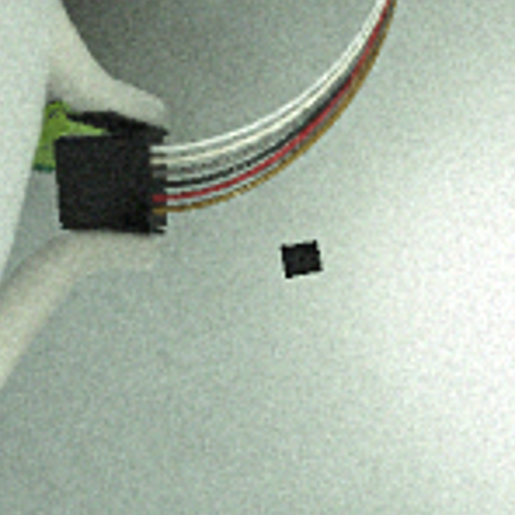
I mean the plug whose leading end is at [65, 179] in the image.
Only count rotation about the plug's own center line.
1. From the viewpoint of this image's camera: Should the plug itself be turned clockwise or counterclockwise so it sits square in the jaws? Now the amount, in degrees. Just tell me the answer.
14° clockwise

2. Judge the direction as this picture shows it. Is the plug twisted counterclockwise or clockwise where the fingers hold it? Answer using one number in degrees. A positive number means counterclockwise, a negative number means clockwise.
14

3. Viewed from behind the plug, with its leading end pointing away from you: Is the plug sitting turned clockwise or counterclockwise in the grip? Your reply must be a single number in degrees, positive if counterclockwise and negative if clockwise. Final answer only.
14

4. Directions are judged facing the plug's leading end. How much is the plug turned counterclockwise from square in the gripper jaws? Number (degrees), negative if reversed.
-14
